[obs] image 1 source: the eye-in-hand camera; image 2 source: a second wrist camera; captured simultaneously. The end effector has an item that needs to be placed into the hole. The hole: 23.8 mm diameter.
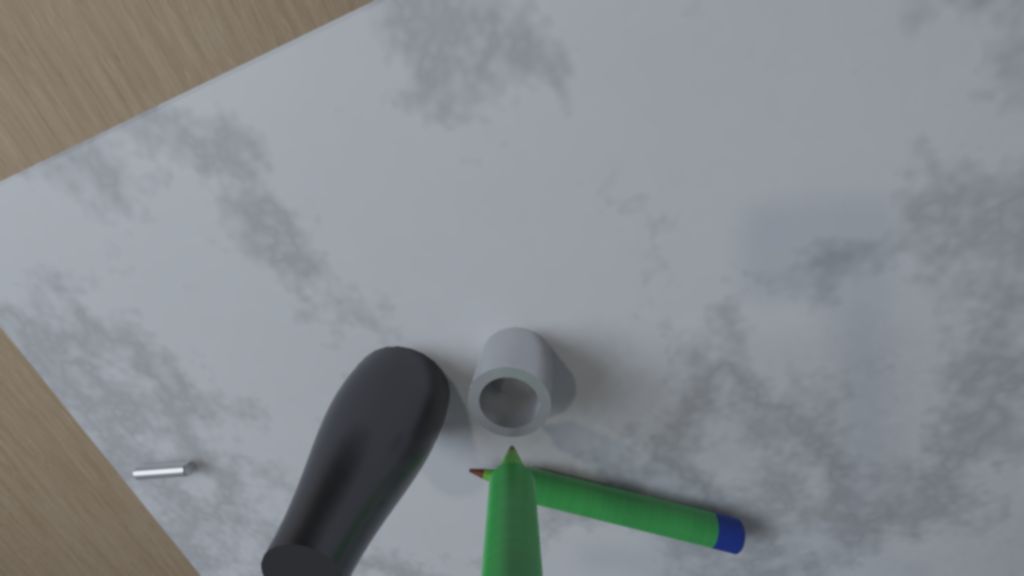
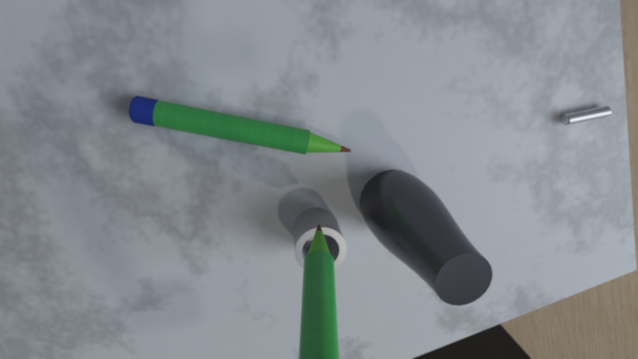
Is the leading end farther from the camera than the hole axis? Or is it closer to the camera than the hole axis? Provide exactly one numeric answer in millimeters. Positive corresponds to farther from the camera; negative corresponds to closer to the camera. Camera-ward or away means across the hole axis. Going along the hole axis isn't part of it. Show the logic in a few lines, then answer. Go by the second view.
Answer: The second view: leading end at [319, 225], hole at [320, 251]
The first view: leading end at [511, 447], hole at [509, 403]
Let g be the gap along the axis, d the offset away from the second view's camera, and s the offset to the right in the second view
s ≈ 2.6 mm
In the second view it looks -15.0 mm out along the axis: 0.5 g + 0.86 d - 0.01 s = -15.0
In the first view it looks 16.7 mm out along the axis: 0.59 g - 0.75 d + 0.29 s = 16.7
Solving: g = 2.8 mm, d = -19.0 mm
Answer: -19.0
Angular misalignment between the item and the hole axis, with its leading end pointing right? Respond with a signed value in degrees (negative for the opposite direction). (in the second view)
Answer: 9
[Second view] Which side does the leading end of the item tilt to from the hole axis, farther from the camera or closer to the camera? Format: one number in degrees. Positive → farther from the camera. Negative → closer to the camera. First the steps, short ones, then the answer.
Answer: Leading end at [319, 225]
50 mm back along its center line: [319, 295]
If it were straight, that would be at [330, 272]
The difference has a component of 21.9 px farther from the camera
At about 1.84 px/mm, that's 21.9 / 1.84 = 11.9 mm
Its back end leans asin(11.9 / 50) = 14° that way, so its leading end points closer to the camera
Answer: -14
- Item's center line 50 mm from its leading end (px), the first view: [511, 519]
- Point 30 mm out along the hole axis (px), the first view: [499, 455]
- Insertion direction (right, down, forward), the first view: [0.11, -0.39, 0.91]
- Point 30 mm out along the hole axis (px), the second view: [327, 279]
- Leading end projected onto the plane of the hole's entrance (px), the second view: [318, 223]
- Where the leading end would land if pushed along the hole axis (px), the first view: [512, 442]
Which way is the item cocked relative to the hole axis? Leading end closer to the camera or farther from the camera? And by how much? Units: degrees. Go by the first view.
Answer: Farther, 16 degrees
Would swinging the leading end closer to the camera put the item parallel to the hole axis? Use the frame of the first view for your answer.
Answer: Yes
